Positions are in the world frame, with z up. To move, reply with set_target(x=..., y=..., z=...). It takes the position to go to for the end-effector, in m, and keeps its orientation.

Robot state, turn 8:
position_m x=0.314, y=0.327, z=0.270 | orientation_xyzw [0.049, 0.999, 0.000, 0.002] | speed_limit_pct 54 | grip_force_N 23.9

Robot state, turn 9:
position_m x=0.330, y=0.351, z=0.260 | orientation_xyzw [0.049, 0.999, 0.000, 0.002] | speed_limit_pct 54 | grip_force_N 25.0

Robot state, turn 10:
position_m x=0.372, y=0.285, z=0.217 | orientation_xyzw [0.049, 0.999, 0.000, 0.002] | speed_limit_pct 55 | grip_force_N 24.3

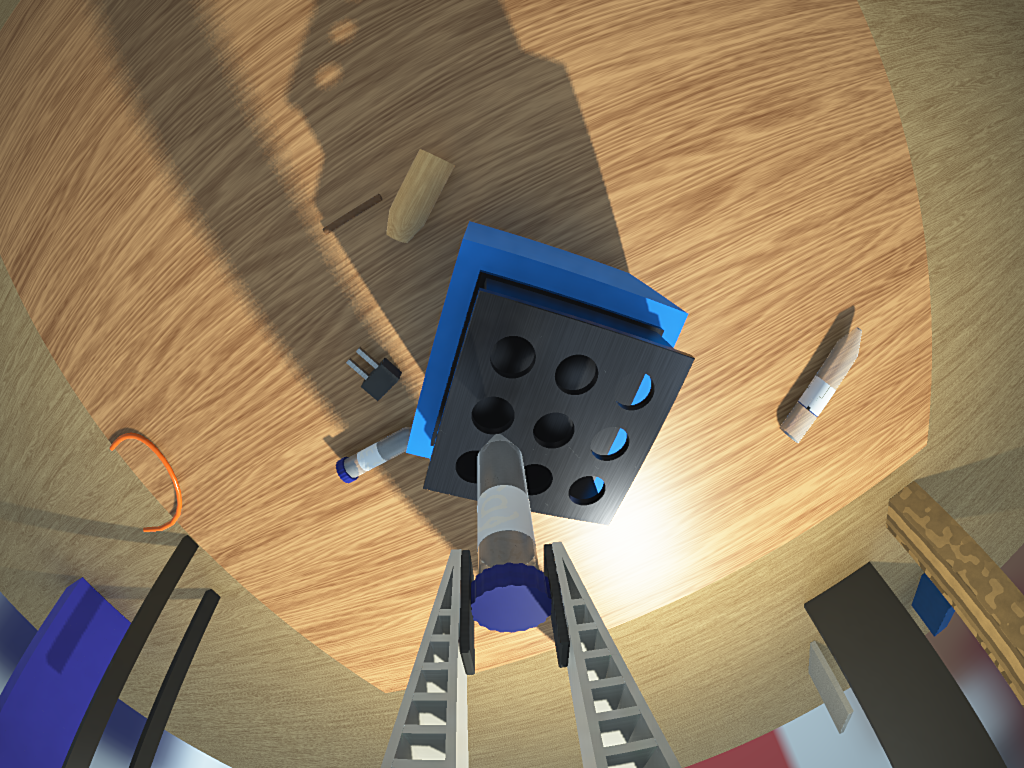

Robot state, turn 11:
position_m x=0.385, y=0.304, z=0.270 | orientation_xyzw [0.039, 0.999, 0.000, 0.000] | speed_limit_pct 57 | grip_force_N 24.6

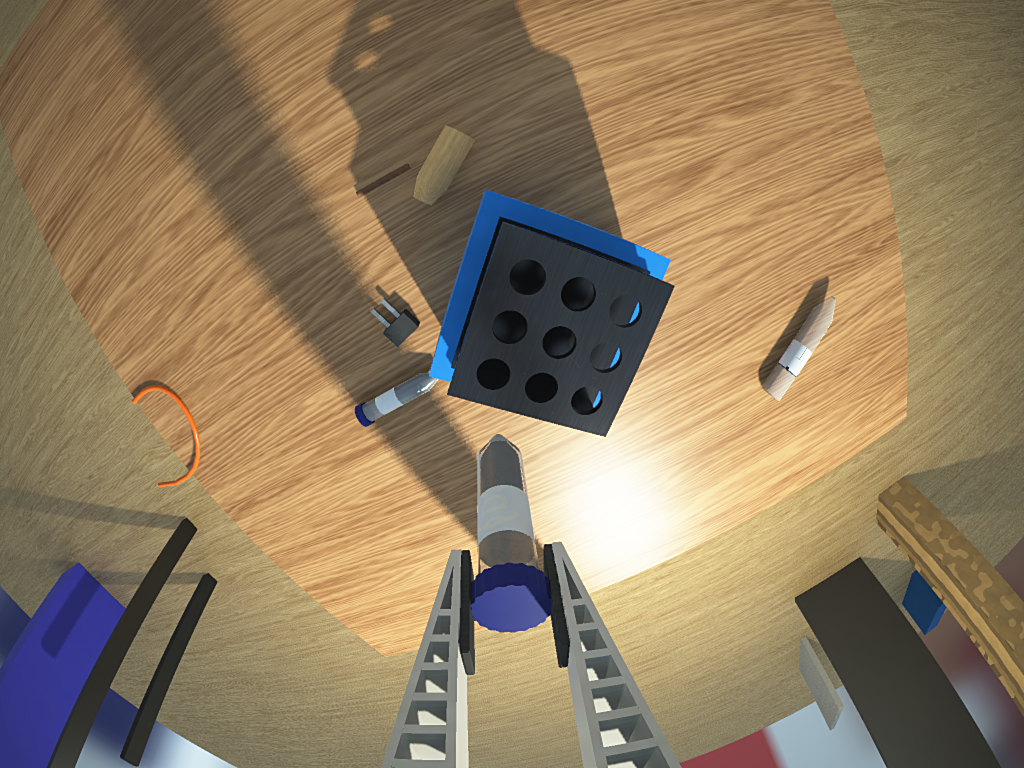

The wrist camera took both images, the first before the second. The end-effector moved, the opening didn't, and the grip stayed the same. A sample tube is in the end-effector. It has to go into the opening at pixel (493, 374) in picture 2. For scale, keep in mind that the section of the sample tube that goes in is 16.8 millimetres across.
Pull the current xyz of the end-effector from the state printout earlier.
x=0.385, y=0.304, z=0.270

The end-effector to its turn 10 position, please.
set_target(x=0.372, y=0.285, z=0.217)
